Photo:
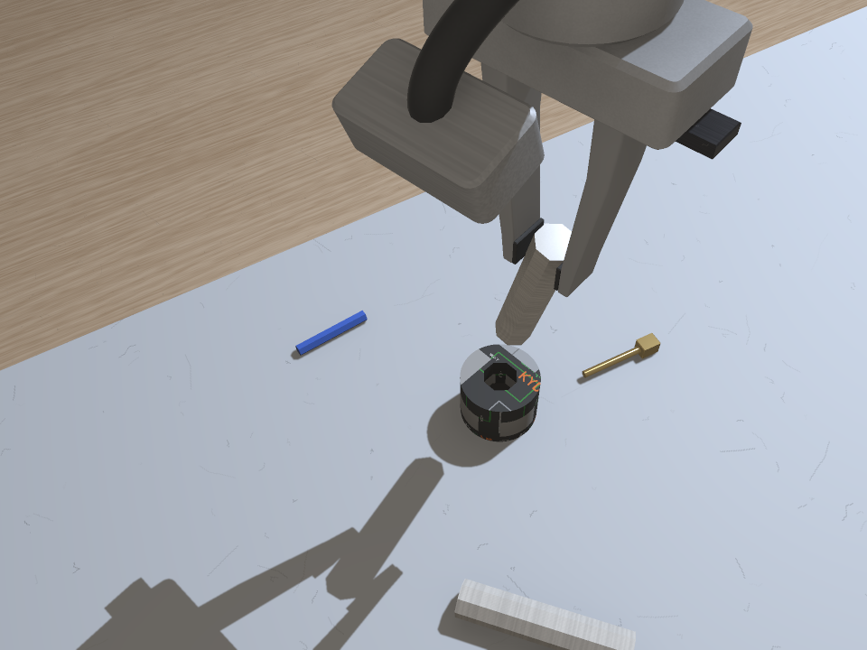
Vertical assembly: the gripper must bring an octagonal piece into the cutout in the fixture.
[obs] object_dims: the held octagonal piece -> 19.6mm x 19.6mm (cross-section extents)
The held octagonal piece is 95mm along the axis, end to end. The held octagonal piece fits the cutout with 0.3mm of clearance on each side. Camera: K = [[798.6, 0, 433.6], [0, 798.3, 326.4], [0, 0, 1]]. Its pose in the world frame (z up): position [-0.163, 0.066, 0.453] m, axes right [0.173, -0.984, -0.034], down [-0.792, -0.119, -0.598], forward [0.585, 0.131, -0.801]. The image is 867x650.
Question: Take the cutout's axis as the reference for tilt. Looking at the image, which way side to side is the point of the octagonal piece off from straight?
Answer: Left
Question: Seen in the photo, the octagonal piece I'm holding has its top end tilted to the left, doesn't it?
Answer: No
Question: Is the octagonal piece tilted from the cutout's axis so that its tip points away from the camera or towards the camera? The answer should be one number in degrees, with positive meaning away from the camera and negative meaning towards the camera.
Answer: 10
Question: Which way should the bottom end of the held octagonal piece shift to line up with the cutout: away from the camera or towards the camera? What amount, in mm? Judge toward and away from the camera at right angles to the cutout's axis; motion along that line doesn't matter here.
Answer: Away, 2.2 mm
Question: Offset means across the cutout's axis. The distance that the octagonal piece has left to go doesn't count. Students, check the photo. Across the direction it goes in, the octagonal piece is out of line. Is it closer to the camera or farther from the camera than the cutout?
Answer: Closer
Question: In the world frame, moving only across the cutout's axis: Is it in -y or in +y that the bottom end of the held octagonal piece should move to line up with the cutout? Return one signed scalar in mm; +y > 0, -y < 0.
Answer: 5.5
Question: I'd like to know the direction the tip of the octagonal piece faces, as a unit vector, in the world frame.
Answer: [0.17, 0.19, -0.97]
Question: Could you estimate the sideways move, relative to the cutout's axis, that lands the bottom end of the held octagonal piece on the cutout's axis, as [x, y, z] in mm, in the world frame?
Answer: [1.8, 5.5, 0.0]
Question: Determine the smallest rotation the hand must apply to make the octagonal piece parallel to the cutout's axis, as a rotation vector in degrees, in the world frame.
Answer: [-11, 10, 0]
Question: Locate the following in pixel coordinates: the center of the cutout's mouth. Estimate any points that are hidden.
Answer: (500, 376)
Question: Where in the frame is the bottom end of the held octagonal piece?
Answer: (512, 329)
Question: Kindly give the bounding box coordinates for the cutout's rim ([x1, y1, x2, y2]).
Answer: [484, 362, 516, 390]
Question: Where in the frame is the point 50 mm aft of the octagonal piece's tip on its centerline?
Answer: (533, 287)
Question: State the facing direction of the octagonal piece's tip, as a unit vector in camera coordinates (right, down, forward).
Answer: [-0.12, 0.43, 0.90]
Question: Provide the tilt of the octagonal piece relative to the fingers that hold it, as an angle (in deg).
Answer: 14 deg
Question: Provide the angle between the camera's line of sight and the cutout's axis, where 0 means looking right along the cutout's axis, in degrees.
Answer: 33 deg
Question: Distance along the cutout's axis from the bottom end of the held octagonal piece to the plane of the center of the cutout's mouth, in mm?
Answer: 52.4 mm
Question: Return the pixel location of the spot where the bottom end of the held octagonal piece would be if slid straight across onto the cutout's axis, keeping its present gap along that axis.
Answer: (503, 325)
